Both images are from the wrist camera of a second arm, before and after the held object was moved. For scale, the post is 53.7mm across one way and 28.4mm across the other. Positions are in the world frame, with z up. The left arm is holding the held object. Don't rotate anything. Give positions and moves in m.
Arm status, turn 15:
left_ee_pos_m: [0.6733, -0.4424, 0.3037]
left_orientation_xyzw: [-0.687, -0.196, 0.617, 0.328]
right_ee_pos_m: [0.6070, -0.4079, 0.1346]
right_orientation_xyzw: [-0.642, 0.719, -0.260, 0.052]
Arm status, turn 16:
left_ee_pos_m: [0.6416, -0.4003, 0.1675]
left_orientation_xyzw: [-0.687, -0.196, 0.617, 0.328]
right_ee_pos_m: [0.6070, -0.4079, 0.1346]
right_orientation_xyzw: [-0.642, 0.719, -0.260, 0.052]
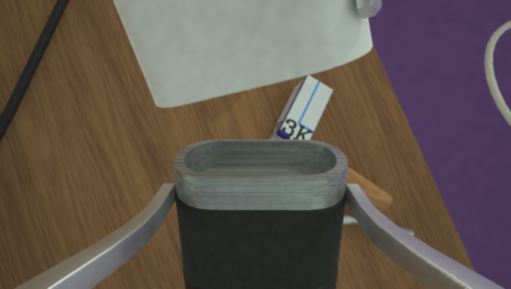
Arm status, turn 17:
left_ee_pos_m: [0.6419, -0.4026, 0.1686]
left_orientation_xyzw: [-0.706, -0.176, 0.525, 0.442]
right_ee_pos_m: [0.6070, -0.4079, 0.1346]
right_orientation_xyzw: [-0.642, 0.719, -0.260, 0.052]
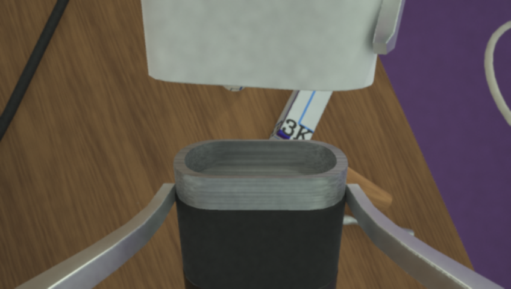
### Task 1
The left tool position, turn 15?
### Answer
[0.6733, -0.4424, 0.3037]
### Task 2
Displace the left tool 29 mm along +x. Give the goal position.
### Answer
[0.6709, -0.4026, 0.1686]
